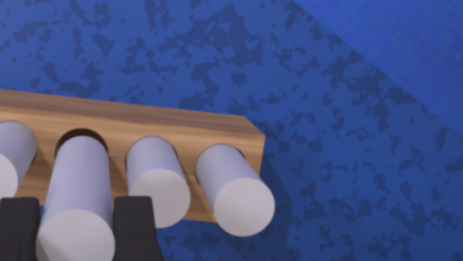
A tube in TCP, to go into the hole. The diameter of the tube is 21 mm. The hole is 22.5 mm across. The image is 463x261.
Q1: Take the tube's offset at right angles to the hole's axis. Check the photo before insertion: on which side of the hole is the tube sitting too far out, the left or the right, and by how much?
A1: The right, 1 mm
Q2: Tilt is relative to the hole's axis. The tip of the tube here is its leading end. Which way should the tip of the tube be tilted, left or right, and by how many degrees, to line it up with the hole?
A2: Right, 2 degrees
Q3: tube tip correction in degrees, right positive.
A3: 2
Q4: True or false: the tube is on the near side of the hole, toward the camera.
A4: False
